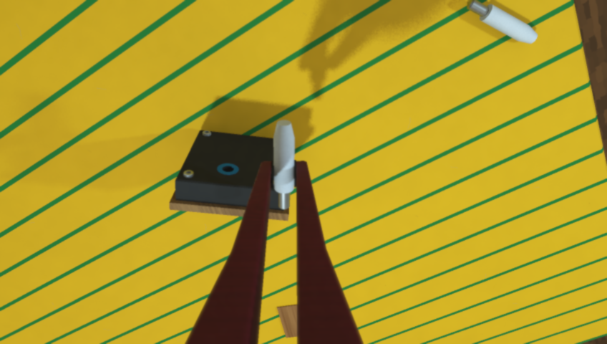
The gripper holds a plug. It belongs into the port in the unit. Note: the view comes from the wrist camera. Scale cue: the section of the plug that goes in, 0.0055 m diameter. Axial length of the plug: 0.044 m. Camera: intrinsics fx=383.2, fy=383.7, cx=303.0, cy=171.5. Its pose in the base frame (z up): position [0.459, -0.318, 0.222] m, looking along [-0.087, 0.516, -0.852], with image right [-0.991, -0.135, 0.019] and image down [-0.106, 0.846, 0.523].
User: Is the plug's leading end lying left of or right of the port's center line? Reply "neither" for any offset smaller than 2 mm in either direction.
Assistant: Right
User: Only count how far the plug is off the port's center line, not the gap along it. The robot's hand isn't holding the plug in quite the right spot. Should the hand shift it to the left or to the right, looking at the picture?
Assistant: It should shift it to the left.
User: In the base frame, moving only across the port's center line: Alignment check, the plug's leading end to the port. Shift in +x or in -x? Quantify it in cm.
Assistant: +x, 3.1 cm
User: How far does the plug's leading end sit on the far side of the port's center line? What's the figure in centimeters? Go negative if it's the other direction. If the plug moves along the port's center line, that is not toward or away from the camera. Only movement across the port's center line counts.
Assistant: -3.1
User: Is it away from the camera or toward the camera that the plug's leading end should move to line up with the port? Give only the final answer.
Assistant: Away
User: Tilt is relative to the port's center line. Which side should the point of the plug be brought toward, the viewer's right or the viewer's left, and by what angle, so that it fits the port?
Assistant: The viewer's left, 6.4°
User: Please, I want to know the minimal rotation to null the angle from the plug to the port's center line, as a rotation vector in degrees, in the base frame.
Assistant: [0, 0, -6]
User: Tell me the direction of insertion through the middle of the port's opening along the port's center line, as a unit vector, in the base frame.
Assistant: [0.00, 1.00, 0.00]
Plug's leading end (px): [284, 207]
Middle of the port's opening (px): [228, 169]
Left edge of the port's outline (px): [222, 168]
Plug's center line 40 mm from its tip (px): [284, 130]
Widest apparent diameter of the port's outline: 12 px
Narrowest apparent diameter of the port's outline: 6 px
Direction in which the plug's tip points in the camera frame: [-0.02, 0.85, 0.52]
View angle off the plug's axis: 53.2°
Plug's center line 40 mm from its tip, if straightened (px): [294, 131]
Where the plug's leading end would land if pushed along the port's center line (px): [284, 207]
